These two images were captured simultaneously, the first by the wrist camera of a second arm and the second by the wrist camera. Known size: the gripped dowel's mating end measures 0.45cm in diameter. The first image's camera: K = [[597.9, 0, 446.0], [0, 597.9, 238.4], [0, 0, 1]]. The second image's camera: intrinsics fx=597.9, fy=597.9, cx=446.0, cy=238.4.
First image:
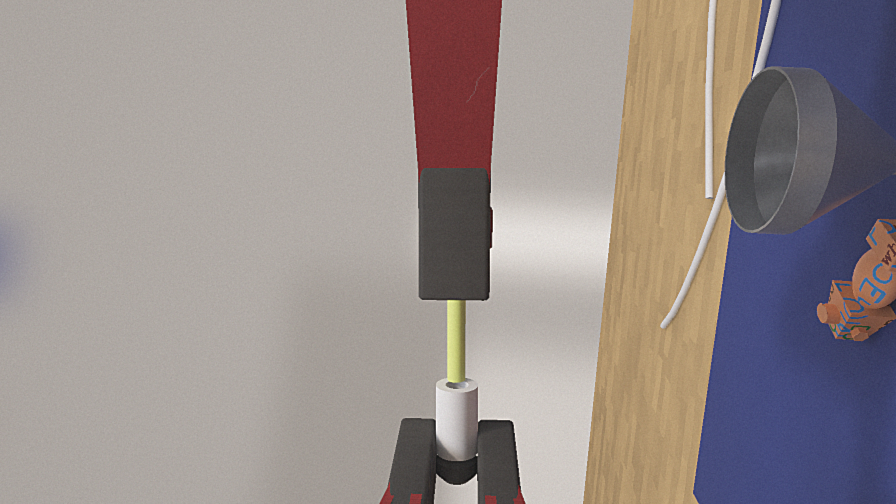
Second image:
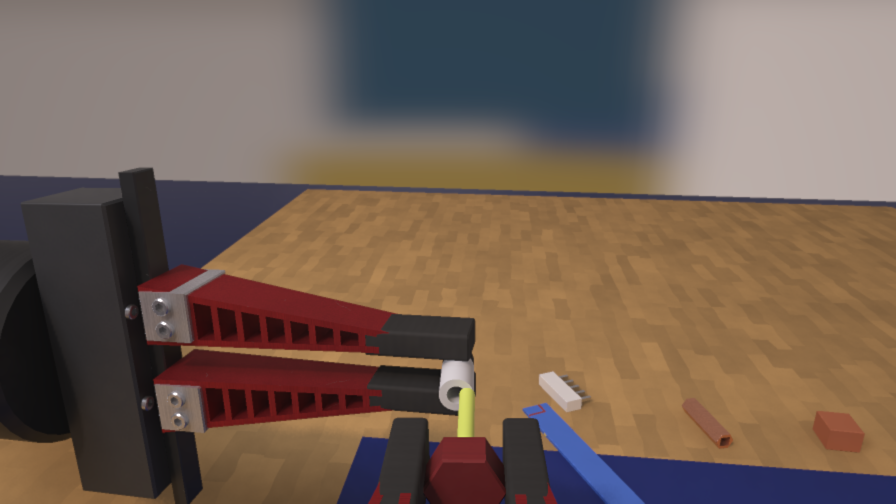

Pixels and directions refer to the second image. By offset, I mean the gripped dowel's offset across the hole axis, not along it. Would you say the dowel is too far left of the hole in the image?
No
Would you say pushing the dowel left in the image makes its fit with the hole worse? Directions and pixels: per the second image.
No
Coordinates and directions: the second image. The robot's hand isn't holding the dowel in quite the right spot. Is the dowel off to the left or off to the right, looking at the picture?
It's off to the right.
